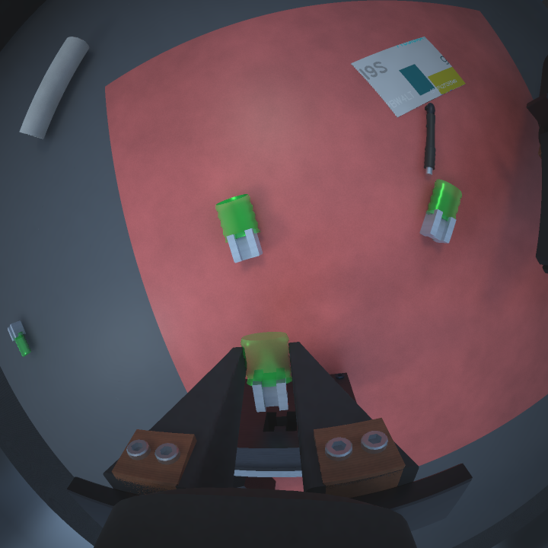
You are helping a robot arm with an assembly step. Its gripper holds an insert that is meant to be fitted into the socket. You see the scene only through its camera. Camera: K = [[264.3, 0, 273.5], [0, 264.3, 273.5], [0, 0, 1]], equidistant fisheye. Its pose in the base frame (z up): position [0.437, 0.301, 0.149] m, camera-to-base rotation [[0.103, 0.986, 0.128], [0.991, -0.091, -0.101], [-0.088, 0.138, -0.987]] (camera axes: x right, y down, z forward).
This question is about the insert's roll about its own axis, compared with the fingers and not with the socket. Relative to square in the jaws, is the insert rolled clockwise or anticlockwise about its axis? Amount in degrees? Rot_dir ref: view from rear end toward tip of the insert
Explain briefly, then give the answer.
Across its tip, its midline runs from (258, 403) to (287, 401)
Square in the fingers, that would run from (258, 403) to (287, 401)
So it's rolled about 0°
So: 0 degrees
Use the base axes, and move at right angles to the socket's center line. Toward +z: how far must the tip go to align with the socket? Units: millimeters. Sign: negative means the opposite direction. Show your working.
Move to the right ≈ 3.0 mm, along [0.00, 0.99, -0.15]
Move further from the camera ≈ -3.6 mm, along [0.00, -0.15, -0.99]
z: 3.0 × -0.15 + -3.6 × -0.99 = 3.1 mm
So: +3.1
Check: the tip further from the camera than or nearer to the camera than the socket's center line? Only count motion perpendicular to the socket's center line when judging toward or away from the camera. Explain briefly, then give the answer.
Tip at (272, 402), socket at (280, 421)
Gap along the axis ≈ 10.7 mm
Pushed straight in, it lands at (274, 417)
Its miss has a component of 4.0 px further from the camera
Scale that way ≈ 1.11 px/mm
Offset = 4.0 / 1.11 = 3.6 mm
So: Further
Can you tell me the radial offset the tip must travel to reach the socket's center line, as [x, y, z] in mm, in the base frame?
[0.0, 3.5, 3.1]
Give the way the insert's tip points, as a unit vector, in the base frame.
[1.00, 0.00, 0.00]
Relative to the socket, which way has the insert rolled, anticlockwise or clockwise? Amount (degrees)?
Anticlockwise, 5 degrees
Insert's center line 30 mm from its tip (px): (266, 352)
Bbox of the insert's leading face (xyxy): [257, 394, 287, 411]
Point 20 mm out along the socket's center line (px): (277, 391)
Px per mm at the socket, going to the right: 1.9
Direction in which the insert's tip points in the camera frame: [0.10, 0.99, 0.13]
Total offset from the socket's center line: 4.7 mm
